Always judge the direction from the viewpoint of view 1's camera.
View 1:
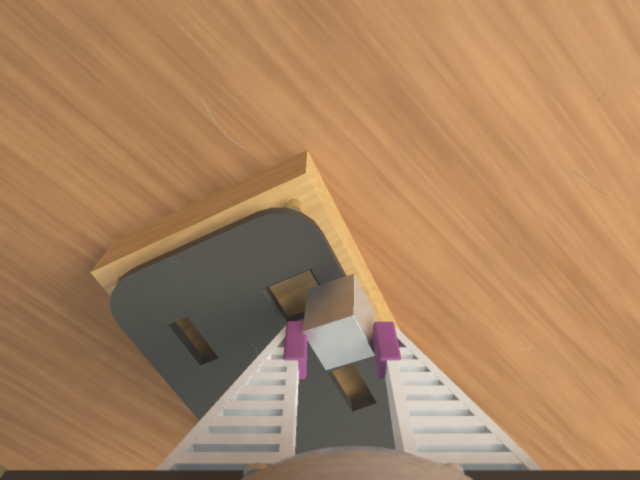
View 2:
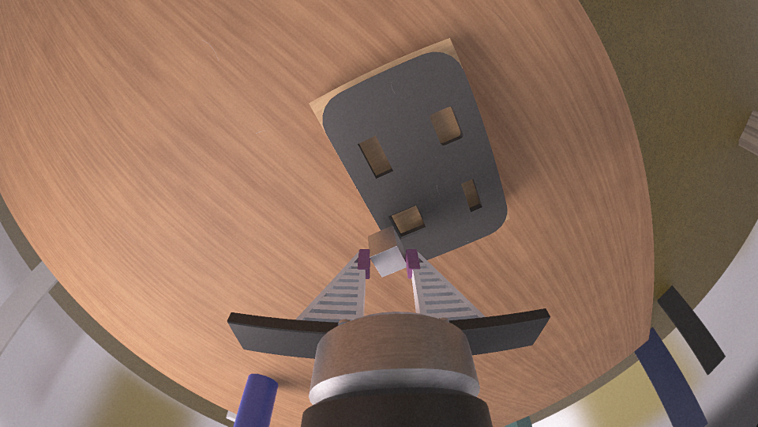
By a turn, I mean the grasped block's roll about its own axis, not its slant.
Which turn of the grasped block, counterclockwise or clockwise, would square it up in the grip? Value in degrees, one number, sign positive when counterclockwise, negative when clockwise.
-25
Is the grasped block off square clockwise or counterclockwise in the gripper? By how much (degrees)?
counterclockwise, 25°
